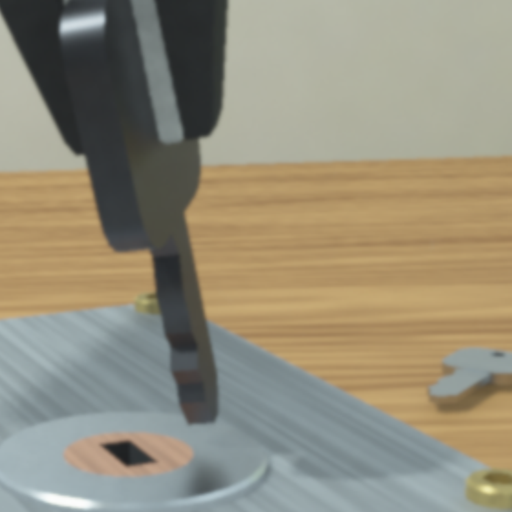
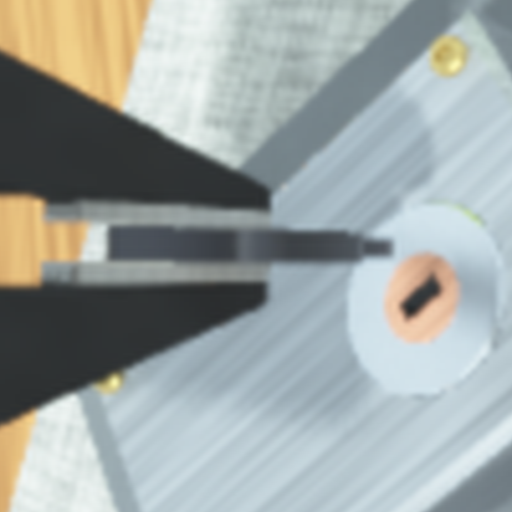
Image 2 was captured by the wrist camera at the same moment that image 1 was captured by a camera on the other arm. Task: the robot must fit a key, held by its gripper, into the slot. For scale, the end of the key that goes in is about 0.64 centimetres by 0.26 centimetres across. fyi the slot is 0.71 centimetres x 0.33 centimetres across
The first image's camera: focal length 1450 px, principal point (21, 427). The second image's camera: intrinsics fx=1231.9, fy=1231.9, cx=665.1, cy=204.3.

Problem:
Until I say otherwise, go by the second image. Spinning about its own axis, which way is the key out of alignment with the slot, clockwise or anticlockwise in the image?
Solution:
It's out clockwise.
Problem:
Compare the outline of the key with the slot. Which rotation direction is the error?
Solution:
Clockwise
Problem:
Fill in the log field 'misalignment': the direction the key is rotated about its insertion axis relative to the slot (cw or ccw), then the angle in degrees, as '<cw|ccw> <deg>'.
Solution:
cw 39
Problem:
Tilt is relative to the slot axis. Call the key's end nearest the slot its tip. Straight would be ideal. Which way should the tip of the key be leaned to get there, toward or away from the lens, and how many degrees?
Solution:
Toward the lens, 12°
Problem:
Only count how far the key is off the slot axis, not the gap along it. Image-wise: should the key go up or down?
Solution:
Down
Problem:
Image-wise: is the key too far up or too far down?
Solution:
Too far up
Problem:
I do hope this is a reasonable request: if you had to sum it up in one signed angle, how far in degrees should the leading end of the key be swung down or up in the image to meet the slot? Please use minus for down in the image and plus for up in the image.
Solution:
-7°
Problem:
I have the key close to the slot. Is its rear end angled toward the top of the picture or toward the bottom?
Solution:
Bottom
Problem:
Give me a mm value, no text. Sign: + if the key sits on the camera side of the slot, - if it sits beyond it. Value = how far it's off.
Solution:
-5.7
